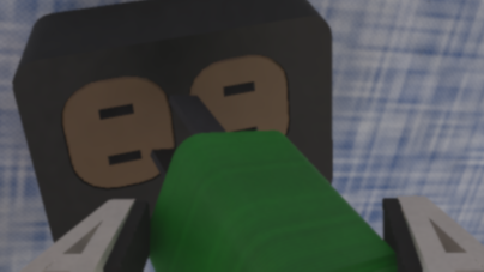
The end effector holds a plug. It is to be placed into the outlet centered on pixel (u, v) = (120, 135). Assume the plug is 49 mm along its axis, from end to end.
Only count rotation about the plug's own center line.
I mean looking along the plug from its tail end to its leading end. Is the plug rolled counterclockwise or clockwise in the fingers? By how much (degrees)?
clockwise, 28 deg
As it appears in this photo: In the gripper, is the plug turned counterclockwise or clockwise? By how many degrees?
clockwise, 28 deg
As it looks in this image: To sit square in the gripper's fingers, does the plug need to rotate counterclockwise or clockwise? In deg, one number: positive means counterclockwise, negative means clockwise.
28
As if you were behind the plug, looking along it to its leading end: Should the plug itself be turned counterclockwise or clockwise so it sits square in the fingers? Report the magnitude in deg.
counterclockwise, 28 deg
